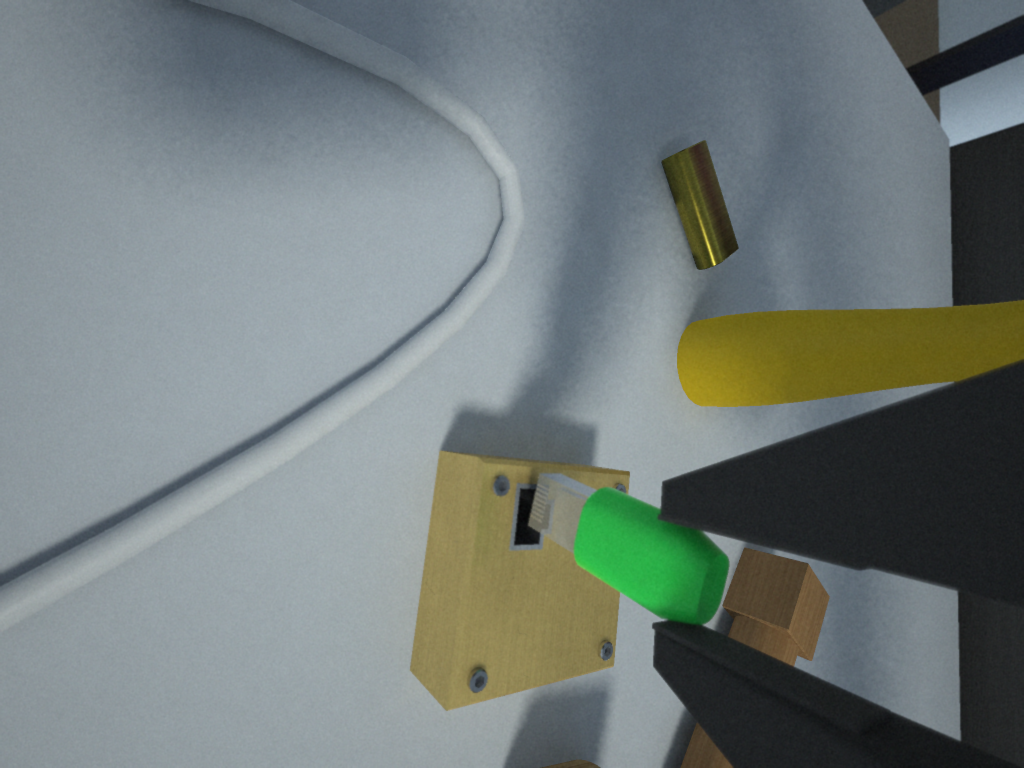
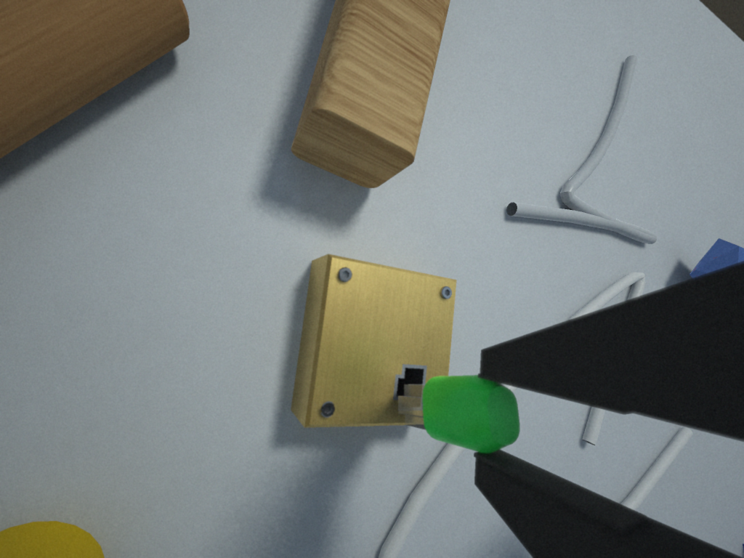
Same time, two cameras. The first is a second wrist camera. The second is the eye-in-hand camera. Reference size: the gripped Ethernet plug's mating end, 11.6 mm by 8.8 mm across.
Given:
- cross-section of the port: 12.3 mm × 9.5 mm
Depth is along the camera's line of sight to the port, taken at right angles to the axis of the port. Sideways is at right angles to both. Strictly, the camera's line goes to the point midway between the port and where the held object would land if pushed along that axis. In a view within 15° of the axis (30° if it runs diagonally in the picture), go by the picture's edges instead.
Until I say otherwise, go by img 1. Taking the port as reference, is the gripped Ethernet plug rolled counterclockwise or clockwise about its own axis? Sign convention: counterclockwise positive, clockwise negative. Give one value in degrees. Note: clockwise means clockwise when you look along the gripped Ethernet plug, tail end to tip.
2
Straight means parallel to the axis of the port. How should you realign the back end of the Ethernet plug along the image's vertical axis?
Tilt it up
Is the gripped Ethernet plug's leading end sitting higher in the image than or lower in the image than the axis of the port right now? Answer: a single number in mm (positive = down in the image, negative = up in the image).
-5
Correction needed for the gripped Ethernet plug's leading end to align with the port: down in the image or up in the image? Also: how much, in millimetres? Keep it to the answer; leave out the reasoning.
5 mm down
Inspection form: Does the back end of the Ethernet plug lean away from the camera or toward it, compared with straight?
The back end leans 7° away from the camera.
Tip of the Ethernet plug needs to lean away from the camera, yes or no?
Yes
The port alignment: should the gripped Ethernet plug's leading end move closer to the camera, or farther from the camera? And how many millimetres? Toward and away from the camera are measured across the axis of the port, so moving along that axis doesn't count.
0 mm
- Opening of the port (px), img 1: [529, 516]
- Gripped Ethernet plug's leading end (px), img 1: [543, 498]
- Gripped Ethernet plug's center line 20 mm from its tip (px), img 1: [615, 537]
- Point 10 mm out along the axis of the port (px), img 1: [559, 526]
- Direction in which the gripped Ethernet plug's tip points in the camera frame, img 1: [-0.62, -0.17, 0.76]
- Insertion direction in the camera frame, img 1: [-0.59, 0.04, 0.81]
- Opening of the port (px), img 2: [412, 387]
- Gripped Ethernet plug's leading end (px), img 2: [413, 404]
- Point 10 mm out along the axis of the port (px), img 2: [431, 395]
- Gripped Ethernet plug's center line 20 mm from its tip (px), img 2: [450, 408]
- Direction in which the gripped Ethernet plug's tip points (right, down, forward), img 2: [-0.37, 0.27, 0.89]
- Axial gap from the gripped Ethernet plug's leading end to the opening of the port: 3 mm
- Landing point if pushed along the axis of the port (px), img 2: [408, 401]
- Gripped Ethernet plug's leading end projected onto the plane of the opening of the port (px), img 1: [535, 496]
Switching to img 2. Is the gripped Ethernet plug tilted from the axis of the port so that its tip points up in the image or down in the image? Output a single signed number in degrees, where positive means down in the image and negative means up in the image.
9
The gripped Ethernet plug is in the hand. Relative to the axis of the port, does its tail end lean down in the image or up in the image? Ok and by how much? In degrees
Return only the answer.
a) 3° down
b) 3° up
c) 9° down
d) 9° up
d
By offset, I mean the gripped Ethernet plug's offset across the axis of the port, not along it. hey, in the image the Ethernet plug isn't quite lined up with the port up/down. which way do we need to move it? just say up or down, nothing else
up
